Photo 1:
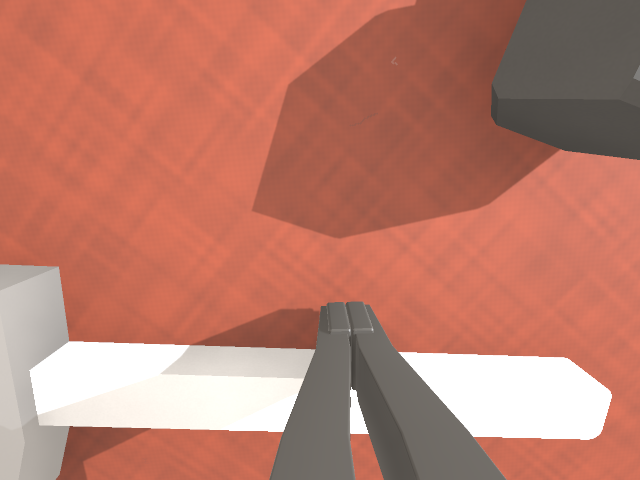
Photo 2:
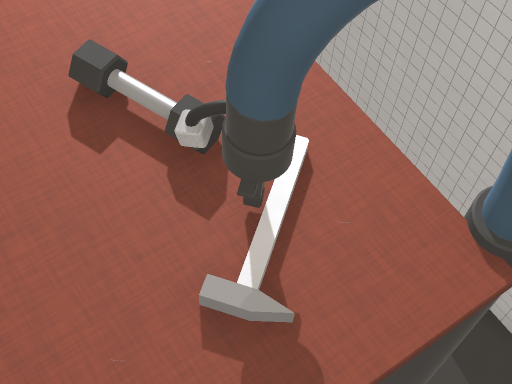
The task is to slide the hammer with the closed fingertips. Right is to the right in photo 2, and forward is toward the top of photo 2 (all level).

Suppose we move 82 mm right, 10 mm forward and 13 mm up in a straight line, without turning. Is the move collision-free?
No.
